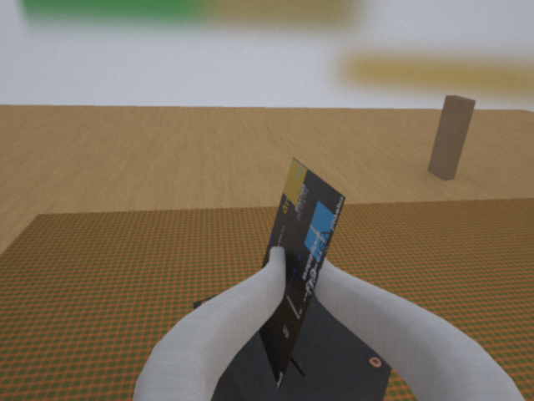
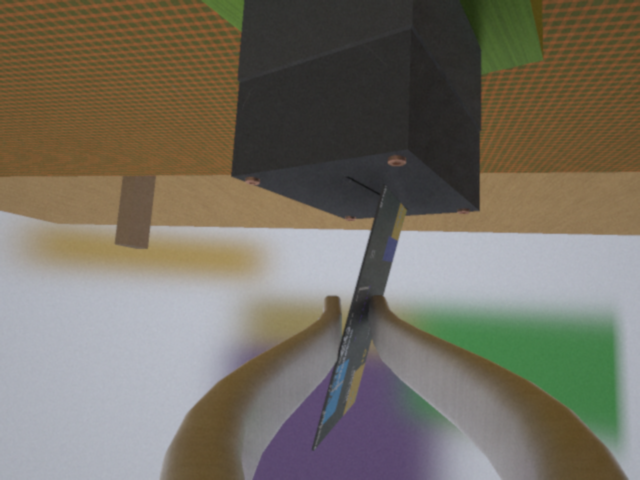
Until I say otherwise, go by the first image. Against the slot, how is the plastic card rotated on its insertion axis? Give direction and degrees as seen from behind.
Clockwise 15°
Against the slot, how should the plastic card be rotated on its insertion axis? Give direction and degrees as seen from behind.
Anticlockwise 15°
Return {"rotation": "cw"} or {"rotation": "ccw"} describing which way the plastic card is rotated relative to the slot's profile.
{"rotation": "cw"}
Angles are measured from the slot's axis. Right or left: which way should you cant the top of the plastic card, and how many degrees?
Left, 12 degrees
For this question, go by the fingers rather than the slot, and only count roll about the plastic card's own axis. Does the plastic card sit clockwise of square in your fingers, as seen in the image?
No
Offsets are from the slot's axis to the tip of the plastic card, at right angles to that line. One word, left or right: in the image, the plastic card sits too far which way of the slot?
left
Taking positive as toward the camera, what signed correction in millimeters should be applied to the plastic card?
-8.6 mm
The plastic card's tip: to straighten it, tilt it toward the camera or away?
Away, by 8°.
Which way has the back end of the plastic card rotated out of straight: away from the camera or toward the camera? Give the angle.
Away from the camera, 8°
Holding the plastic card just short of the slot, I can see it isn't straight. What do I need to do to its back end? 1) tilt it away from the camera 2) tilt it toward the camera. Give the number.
2
